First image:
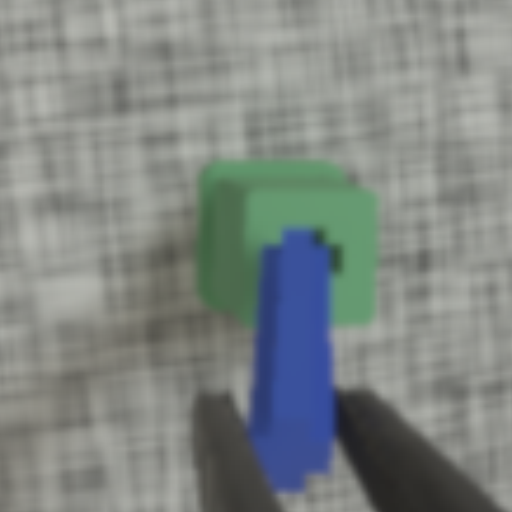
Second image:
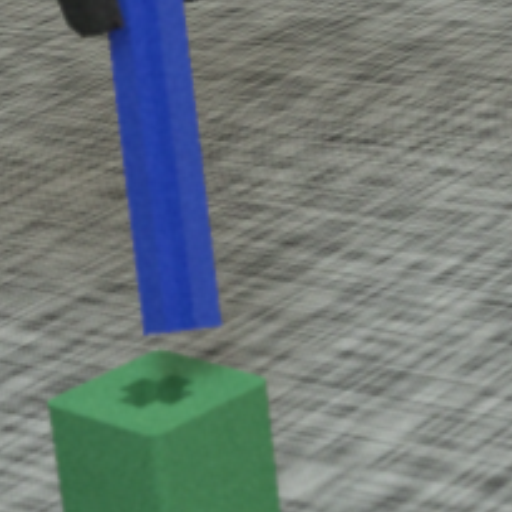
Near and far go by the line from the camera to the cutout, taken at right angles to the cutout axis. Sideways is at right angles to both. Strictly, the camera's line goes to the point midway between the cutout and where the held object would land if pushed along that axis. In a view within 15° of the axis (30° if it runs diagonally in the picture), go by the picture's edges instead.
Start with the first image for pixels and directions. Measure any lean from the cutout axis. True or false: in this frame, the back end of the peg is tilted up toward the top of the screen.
False

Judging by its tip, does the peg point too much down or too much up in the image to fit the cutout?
up

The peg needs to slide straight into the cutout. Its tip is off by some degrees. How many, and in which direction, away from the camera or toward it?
4 degrees, away from the camera.

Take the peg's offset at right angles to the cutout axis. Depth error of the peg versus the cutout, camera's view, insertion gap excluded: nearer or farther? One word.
nearer

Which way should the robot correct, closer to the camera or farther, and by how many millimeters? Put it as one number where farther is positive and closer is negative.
+4.1 mm

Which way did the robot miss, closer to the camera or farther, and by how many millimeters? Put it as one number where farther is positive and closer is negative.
-4.1 mm
